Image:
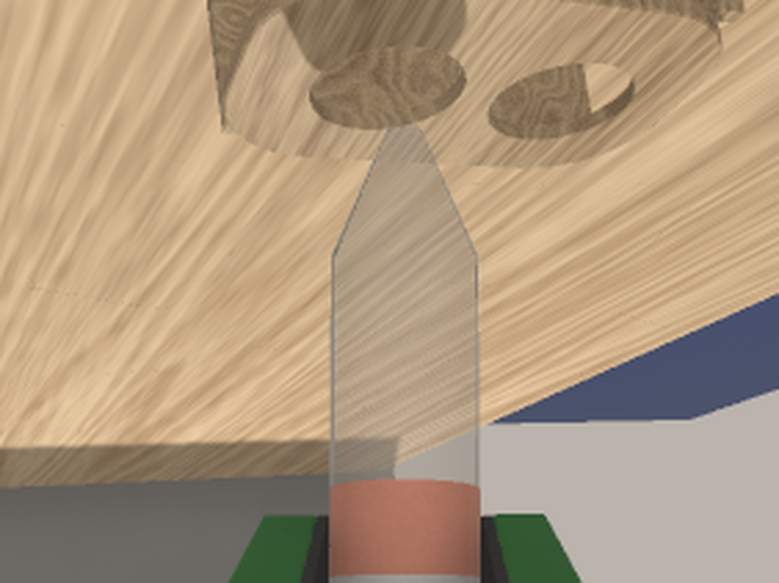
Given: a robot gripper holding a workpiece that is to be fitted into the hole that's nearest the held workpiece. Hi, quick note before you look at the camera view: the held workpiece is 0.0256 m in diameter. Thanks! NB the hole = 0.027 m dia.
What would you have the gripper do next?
Tilt the workpiece's back end 8° to the right, pivoting on its tip. Move the workpiece 1.9 mm to the left and 6.6 mm toward the viewer. Then push it straight in.
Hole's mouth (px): [387, 90]
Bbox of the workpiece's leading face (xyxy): [386, 124, 422, 141]
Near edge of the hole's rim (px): [381, 47]
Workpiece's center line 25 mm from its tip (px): [404, 271]
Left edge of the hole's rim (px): [309, 102]
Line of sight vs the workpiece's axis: 64°
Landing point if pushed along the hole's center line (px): [401, 108]
